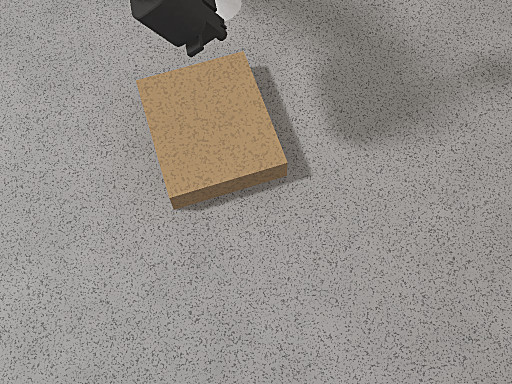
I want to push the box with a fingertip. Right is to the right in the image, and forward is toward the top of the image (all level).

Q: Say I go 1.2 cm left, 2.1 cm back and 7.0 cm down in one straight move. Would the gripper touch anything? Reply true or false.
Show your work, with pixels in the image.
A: Path of the gripper's tip: [222, 30] to [215, 93]
Height above the table: 11.6 cm to 4.6 cm
Nothing is in the way.
Answer: false
